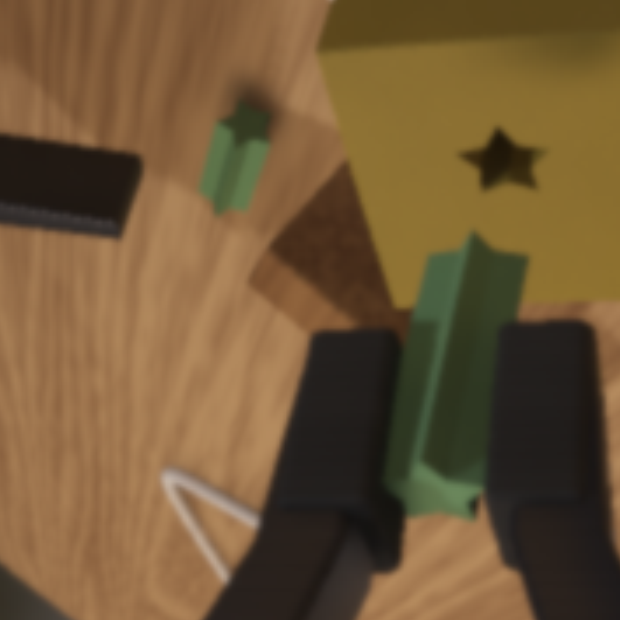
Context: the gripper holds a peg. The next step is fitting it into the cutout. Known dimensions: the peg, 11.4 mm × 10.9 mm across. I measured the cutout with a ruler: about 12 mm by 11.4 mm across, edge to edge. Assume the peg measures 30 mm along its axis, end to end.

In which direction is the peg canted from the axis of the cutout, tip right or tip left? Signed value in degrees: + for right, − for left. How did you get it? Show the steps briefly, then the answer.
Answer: Tip at (481, 266)
20 mm back along its center line: (449, 414)
If it were straight, that would be at (462, 414)
The difference has a component of 13.2 px left
At about 9.92 px/mm, that's 13.2 / 9.92 = 1.3 mm
Its tail end leans asin(1.3 / 20) = 4° that way, so its tip points right
Final answer: 4
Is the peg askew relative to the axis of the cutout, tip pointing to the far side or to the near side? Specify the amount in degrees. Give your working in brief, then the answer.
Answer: If it were straight, the peg would be seen about 49° from end-on
It's seen about 50° from end-on
Its tail end leans 50 - 49 = 1° to the far side, so its tip points to the near side
Final answer: near side, 1°
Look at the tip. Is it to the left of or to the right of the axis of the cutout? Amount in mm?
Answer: left, 1.1 mm
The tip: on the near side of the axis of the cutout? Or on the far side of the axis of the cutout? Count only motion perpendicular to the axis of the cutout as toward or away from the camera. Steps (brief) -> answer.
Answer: Tip at (481, 266), cutout at (504, 162)
Gap along the axis ≈ 22.0 mm
Pushed straight in, it lands at (499, 132)
Its miss has a component of 29.9 px to the near side
Scale that way ≈ 5.91 px/mm
Offset = 29.9 / 5.91 = 5.1 mm
Final answer: near side
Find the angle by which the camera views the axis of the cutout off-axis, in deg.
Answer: 44°
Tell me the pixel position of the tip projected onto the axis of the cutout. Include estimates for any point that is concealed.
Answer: (487, 296)
